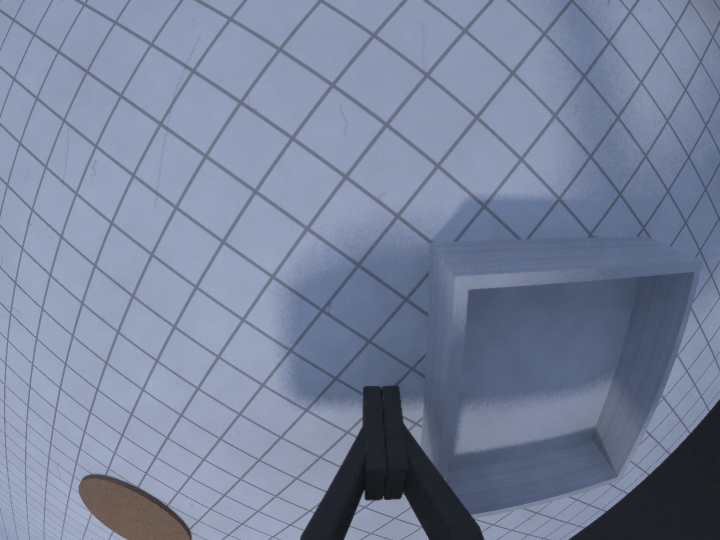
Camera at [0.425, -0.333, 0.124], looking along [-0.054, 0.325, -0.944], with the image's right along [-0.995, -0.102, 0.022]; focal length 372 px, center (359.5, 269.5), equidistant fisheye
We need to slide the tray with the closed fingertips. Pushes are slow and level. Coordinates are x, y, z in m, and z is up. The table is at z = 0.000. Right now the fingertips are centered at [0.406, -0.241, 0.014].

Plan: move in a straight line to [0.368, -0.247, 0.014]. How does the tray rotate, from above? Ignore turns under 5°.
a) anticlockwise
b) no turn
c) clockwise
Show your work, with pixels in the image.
The push goes from [379, 406] to [475, 397].
In the image, it goes mostly right.
The center of mass is at [547, 381]. Projected to the push's height, it's at [550, 385].
The push's line passes through the center of mass.
Pushing right, through the center of mass, slides it with almost no turn.
Answer: b

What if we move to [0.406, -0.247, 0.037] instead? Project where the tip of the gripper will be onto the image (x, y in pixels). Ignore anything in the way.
[386, 435]

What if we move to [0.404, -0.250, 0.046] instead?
[395, 451]
